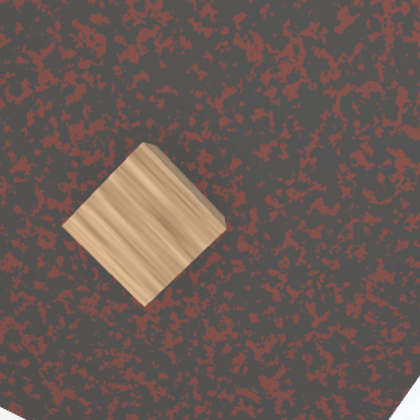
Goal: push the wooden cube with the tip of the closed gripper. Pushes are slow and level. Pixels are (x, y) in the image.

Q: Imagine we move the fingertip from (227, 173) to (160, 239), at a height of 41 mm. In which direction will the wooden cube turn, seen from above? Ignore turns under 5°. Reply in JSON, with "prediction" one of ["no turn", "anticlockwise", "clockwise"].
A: {"prediction": "clockwise"}
